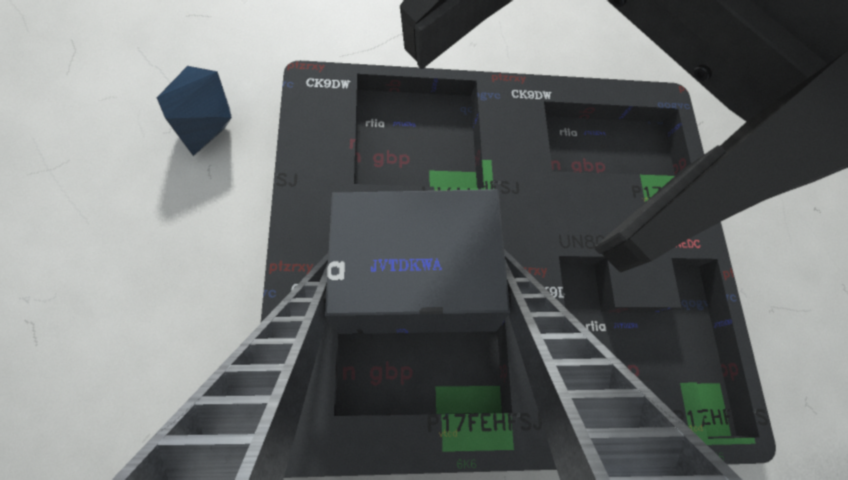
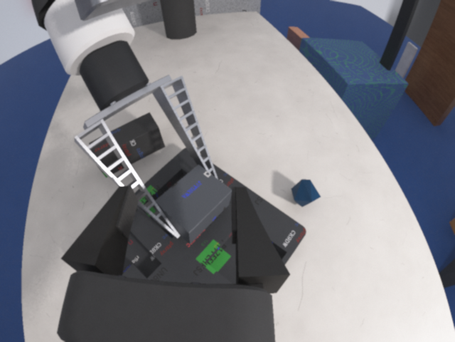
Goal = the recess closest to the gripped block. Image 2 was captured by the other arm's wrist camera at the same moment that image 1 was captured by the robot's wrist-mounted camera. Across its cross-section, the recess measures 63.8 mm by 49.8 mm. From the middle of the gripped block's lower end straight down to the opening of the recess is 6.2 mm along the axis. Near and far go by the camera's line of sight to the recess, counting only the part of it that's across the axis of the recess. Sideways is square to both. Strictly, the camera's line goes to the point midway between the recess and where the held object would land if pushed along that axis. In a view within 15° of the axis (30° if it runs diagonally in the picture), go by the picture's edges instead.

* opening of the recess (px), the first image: (423, 343)
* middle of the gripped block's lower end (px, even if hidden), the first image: (416, 276)
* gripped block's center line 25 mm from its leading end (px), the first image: (416, 253)
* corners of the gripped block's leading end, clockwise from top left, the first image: (345, 228), (485, 225), (494, 329), (341, 332)
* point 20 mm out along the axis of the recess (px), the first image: (431, 335)
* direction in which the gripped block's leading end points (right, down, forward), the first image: [0.01, 0.39, 0.92]
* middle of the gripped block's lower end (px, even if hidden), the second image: (194, 210)
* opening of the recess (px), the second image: (176, 201)
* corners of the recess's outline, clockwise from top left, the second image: (140, 207), (181, 168), (214, 193), (171, 238)
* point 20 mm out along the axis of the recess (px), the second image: (172, 192)
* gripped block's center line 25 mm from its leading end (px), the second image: (194, 198)
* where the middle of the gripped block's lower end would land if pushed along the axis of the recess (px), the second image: (195, 212)
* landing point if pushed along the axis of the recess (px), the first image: (414, 280)

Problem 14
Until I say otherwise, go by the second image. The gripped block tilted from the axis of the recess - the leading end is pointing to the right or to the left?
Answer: left

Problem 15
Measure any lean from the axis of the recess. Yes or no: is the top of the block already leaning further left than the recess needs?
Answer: no

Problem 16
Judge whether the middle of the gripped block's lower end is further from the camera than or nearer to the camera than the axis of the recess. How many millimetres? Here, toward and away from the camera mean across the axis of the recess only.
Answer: nearer, 20.1 mm

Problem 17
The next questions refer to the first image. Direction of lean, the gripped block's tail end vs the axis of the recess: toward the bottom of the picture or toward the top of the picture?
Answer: up

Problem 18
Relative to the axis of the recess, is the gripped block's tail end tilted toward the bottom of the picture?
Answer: no

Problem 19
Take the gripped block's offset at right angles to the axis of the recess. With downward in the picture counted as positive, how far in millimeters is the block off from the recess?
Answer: -23.7 mm

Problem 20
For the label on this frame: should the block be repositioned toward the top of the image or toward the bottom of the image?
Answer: Bottom
